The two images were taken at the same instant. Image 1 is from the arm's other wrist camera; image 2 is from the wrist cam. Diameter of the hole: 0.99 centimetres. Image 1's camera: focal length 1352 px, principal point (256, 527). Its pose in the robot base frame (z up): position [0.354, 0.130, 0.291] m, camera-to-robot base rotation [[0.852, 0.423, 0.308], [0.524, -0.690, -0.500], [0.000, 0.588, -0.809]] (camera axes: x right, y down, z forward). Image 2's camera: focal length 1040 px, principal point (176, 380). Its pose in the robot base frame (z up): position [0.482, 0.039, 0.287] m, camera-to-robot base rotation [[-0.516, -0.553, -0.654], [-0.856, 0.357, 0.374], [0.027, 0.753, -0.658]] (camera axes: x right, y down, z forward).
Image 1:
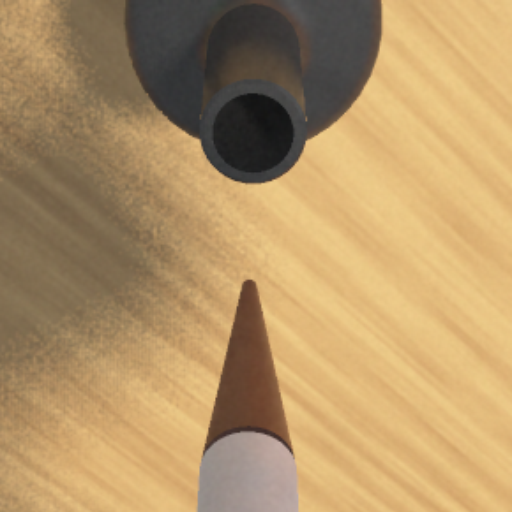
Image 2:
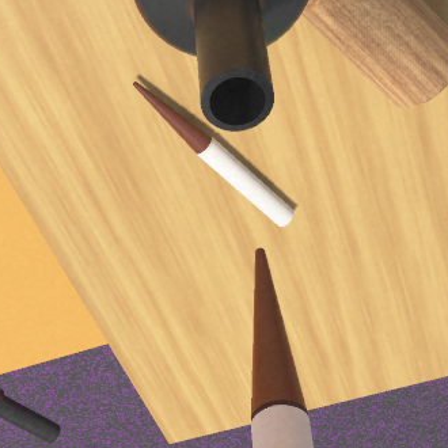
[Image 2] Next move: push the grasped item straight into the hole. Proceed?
Yes. It's lined up and straight, so guide it straight in.
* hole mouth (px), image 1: (253, 133)
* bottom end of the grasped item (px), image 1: (249, 286)
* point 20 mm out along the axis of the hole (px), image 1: (252, 197)
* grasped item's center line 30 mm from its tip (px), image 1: (248, 451)
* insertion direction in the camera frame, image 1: [0.00, -0.59, 0.81]
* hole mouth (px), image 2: (237, 101)
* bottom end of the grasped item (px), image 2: (260, 251)
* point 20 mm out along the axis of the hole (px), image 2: (245, 172)
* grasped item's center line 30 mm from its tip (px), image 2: (278, 405)
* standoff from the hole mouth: 40.0 mm
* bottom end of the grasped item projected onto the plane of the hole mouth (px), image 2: (241, 98)
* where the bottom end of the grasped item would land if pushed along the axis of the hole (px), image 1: (250, 141)
